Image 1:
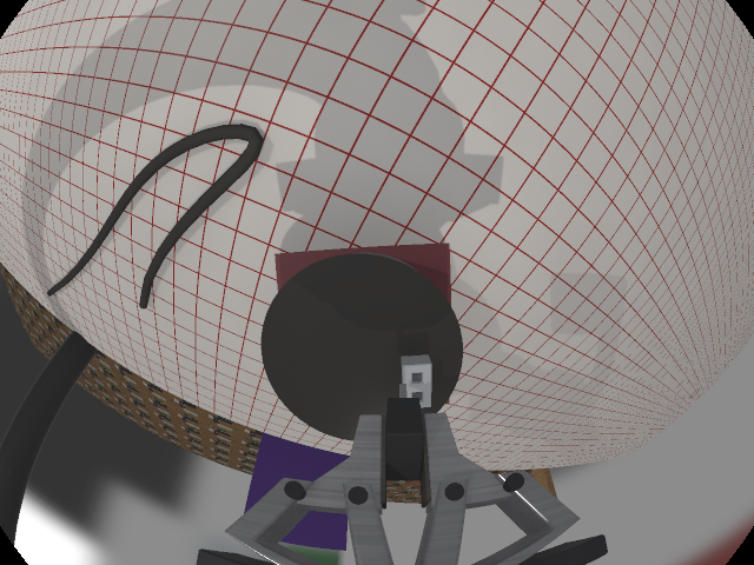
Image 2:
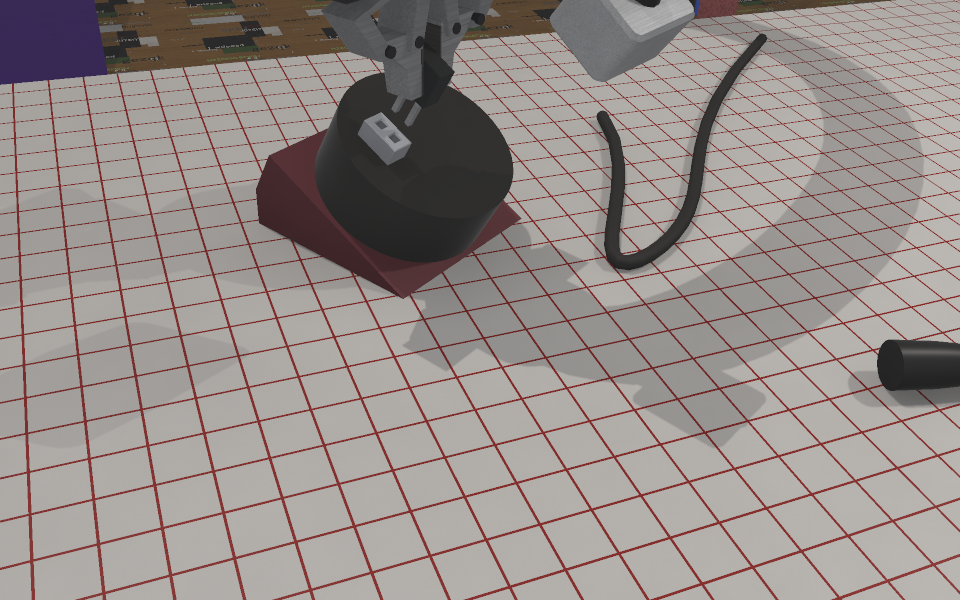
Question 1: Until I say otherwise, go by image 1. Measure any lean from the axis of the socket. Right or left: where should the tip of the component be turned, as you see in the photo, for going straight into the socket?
left

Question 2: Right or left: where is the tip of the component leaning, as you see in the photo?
right

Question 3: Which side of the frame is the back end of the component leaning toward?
Left

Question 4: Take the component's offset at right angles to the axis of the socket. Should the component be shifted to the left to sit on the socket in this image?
No

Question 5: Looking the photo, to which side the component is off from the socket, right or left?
Left
